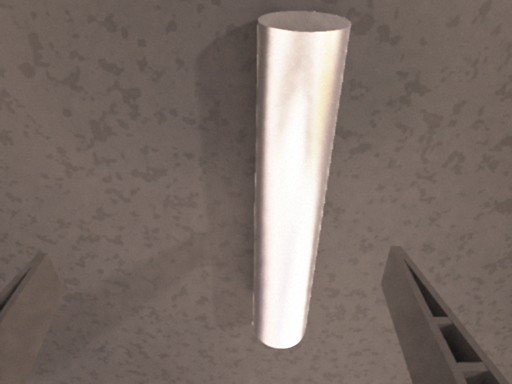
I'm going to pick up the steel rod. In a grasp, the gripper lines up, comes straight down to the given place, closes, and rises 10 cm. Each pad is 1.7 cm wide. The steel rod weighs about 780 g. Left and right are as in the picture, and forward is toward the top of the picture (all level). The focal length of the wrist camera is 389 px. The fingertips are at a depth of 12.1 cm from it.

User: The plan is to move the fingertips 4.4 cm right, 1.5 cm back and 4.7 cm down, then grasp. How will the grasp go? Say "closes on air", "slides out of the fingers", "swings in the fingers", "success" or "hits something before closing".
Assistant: success

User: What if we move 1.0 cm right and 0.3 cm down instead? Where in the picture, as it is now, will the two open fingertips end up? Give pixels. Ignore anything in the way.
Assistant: (93, 264) and (415, 258)

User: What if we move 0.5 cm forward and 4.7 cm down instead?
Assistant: (99, 175) and (354, 170)

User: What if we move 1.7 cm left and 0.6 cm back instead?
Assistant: (9, 286) and (330, 279)

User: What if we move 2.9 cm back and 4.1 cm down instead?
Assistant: (113, 248) and (345, 243)

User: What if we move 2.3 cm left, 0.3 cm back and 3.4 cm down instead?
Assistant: (33, 213) and (299, 207)
